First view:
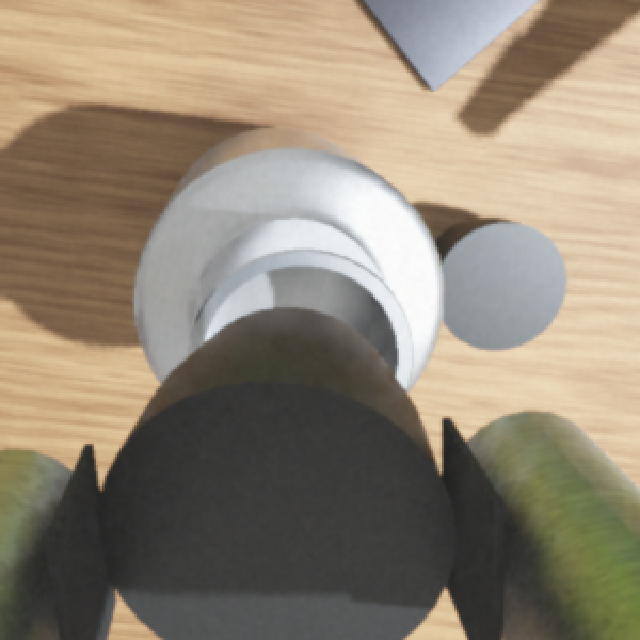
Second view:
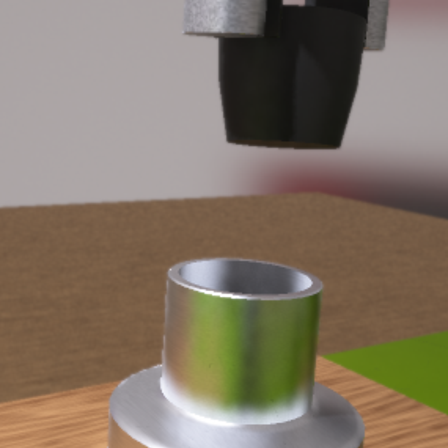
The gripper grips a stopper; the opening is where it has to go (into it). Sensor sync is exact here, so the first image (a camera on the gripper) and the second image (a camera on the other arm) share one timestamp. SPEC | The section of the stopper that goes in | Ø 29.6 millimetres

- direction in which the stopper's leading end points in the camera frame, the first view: [0.09, -0.41, 0.91]
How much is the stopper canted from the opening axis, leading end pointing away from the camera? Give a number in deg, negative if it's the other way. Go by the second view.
-8
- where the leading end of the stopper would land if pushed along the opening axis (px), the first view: (277, 330)
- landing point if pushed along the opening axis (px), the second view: (271, 279)
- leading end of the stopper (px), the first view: (288, 404)
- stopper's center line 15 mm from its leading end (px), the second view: (287, 75)
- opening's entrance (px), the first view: (300, 361)
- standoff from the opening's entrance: 30.0 mm
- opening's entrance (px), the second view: (244, 275)
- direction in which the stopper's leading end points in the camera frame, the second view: [-0.07, 1.00, 0.03]
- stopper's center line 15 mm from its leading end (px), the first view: (280, 473)
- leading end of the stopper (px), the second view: (282, 145)
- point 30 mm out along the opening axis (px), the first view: (318, 443)
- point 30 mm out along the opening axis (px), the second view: (254, 143)
